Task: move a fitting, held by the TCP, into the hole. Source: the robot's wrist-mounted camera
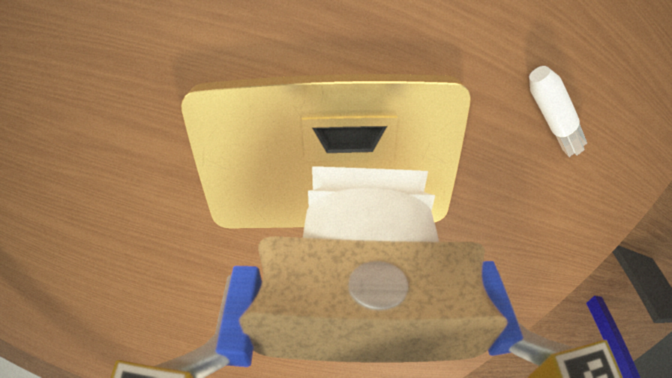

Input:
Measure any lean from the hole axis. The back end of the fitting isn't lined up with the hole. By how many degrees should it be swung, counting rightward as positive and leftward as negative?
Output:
+4°

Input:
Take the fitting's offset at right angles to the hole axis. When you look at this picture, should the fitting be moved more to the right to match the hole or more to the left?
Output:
left

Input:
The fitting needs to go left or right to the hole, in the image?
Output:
Left

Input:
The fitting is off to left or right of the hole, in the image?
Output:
Right

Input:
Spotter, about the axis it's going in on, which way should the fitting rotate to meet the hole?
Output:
Counterclockwise

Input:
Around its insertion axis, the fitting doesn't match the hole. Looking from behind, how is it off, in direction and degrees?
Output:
Clockwise by 2°
